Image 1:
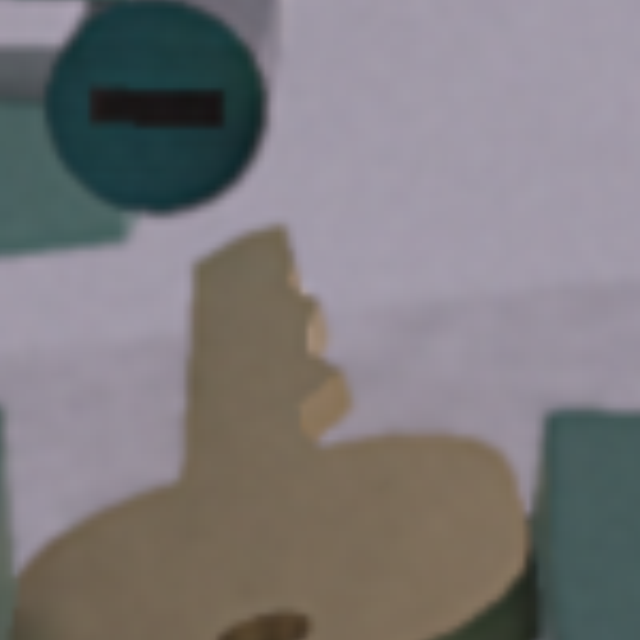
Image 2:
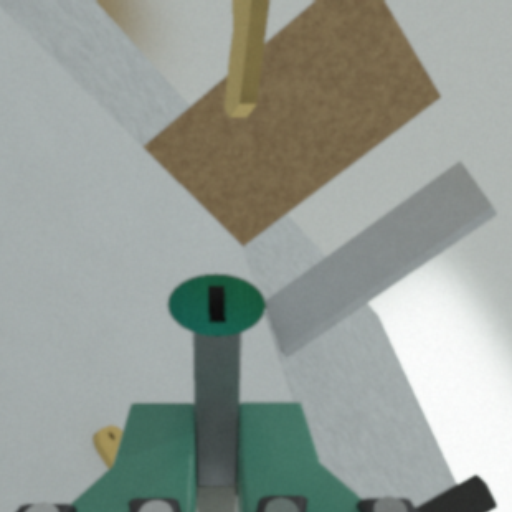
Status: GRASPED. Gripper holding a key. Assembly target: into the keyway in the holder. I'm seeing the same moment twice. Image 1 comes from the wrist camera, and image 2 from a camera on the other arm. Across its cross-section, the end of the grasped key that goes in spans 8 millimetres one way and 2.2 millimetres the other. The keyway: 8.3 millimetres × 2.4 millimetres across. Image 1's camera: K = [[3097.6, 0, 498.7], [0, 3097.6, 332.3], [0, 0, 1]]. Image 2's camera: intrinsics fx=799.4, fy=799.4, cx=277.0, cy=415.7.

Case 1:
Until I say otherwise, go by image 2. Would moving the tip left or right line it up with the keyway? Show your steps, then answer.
Tip at (235, 113), keyway at (216, 304)
Gap along the axis ≈ 24.6 mm
Pushed straight in, it lands at (232, 269)
Its miss has a component of 14.9 px right
Scale that way ≈ 6.81 px/mm
Offset = 14.9 / 6.81 = 2.2 mm
Final answer: Left
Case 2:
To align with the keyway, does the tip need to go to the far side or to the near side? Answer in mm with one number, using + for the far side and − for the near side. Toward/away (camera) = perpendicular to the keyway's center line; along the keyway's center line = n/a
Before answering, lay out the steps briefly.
Image 2: tip at (235, 113), keyway at (216, 304)
Image 1: tip at (269, 245), keyway at (157, 107)
Let g be the gap along the axis, d the offset away from image 2's camera, and s the offset to the right in image 2
s ≈ 2.2 mm
In image 2 it looks 24.2 mm out along the axis: 0.77 g + 0.63 d - 0.01 s = 24.2
In image 1 it looks 8.5 mm across the axis (right is positive): 0.95 d + 0.32 s = 8.5
Solving: g = 24.7 mm, d = 8.2 mm
Final answer: -8.2
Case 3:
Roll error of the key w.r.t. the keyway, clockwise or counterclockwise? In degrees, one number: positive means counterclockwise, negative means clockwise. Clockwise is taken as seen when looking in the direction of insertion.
15
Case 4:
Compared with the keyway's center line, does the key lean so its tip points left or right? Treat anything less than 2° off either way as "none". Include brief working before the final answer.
Tip at (235, 113)
10 mm back along its center line: (244, 31)
If it were straight, that would be at (237, 32)
The difference has a component of 7.6 px right
At about 8.4 px/mm, that's 7.6 / 8.4 = 0.9 mm
Its tail end leans asin(0.9 / 10) = 5° that way, so its tip points left
Final answer: Left
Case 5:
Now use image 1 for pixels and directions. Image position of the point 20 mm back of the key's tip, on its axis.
(270, 381)
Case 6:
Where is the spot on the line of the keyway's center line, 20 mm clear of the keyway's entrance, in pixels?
(128, 179)
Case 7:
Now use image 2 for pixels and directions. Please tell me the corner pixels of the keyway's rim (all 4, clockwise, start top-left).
(208, 285), (224, 286), (226, 322), (208, 322)
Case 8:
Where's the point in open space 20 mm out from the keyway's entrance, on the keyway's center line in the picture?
(217, 179)
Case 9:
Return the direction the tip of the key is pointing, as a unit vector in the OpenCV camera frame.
[-0.15, 0.71, 0.69]
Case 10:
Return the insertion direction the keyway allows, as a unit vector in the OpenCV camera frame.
[-0.06, 0.68, 0.73]
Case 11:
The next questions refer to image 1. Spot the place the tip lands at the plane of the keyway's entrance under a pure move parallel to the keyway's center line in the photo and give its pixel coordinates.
(286, 150)
